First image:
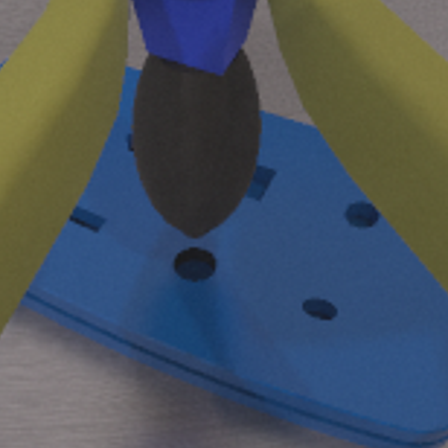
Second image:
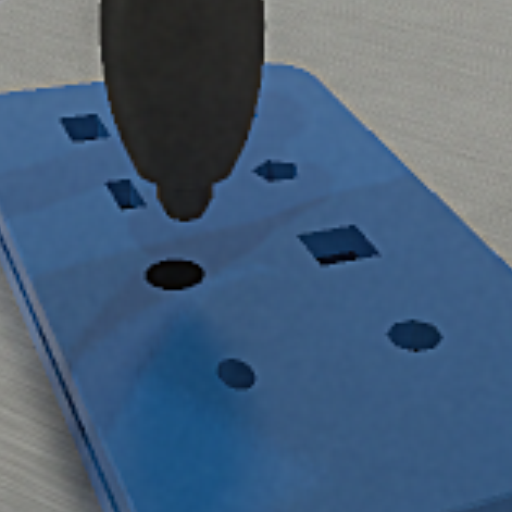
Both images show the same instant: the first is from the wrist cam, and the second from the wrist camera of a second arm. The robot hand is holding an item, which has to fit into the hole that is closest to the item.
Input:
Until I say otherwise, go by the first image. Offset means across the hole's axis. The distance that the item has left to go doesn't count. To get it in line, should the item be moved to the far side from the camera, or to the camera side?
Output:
To the camera side, 2.2 mm.
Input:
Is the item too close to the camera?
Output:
No.
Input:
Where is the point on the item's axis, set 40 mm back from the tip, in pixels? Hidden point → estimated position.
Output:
(197, 52)
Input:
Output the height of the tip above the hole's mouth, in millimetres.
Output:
8.2 mm
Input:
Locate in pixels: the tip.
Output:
(195, 227)
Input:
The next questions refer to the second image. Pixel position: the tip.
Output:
(185, 212)
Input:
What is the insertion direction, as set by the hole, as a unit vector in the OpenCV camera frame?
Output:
[-0.06, 0.87, 0.48]
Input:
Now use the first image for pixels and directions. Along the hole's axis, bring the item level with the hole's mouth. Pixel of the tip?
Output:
(194, 254)
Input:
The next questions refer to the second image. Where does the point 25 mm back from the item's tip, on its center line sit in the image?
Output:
(182, 26)
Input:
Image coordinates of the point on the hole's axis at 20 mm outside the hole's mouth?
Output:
(172, 134)
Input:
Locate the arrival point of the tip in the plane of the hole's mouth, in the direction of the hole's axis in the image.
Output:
(186, 267)
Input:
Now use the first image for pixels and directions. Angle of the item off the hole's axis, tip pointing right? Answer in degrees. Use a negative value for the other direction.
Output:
0.7
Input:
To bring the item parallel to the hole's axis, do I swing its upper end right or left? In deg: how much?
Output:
Right, 0.7 deg
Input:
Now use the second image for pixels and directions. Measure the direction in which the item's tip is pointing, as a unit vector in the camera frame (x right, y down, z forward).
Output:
[-0.06, 0.88, 0.47]
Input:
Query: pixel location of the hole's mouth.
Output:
(174, 274)
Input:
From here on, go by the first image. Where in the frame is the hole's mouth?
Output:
(195, 264)
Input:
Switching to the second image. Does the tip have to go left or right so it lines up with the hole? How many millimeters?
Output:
Left, 1.5 mm
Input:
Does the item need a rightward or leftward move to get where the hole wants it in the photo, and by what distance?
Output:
Leftward, 1.5 mm
